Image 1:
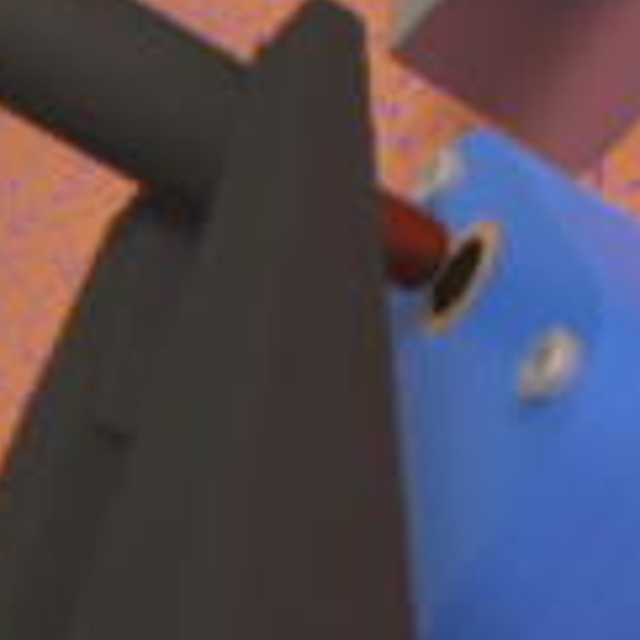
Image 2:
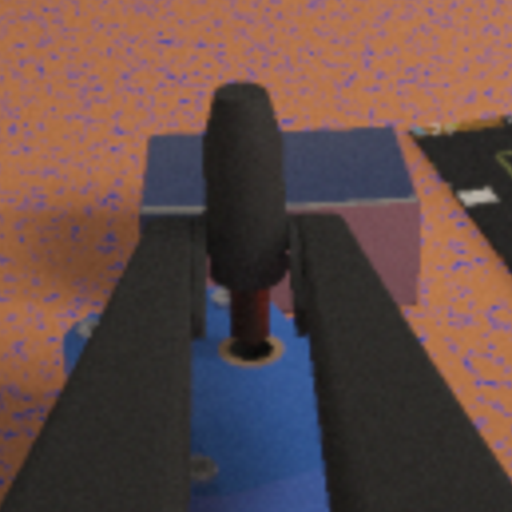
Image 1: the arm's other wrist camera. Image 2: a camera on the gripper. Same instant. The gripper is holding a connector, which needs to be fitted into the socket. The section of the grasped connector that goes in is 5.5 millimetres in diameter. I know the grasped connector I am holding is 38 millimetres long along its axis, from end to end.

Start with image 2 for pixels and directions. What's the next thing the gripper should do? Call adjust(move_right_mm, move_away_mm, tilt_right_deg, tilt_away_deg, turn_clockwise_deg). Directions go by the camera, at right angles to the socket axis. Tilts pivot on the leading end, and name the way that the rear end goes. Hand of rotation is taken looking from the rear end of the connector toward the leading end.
adjust(0.0, 0.0, 0, 0, 0)
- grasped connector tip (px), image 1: x=433, y=262
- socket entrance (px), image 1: x=457, y=276
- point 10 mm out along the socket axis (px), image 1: x=336, y=206
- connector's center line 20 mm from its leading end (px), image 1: x=183, y=118
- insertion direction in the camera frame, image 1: [0.78, 0.51, 0.35]
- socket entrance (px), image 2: x=251, y=349
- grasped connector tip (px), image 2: x=250, y=337
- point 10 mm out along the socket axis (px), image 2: x=248, y=290
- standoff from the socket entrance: 2.0 mm
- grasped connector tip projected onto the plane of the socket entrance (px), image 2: x=251, y=349
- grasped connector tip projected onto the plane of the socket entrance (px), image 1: x=457, y=276
